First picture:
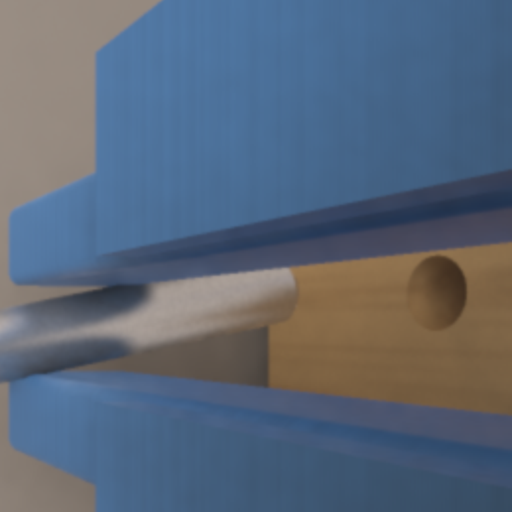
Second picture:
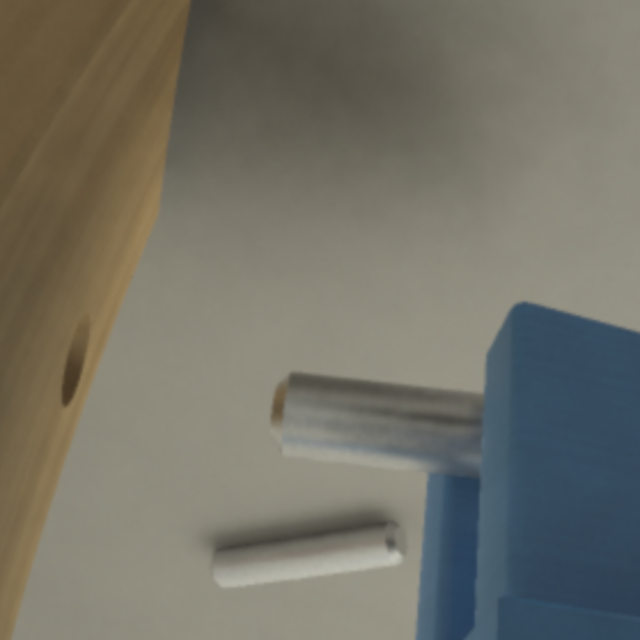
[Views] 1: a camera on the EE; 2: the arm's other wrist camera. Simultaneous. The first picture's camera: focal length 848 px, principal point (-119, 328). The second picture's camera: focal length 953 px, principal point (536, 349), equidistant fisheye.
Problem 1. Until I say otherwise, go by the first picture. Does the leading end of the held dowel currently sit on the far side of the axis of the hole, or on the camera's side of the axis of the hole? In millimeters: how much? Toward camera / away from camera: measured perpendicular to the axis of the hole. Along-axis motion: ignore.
0 mm
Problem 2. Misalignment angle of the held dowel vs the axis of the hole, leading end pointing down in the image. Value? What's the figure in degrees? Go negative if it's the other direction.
-11
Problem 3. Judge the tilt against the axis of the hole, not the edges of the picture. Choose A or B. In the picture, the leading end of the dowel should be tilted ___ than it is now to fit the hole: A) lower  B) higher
A
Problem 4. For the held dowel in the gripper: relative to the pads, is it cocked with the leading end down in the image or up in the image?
up
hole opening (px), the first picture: (435, 293)
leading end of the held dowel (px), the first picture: (283, 286)
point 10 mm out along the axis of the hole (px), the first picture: (387, 292)
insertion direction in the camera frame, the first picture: [0.99, 0.00, 0.16]
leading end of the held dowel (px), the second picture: (275, 412)
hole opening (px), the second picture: (76, 360)
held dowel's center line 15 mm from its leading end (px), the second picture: (376, 424)
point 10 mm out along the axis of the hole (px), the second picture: (140, 377)
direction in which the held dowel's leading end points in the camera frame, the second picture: [-0.99, -0.11, -0.13]
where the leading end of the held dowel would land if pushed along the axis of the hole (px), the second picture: (77, 362)
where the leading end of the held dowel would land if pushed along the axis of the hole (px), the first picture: (433, 287)
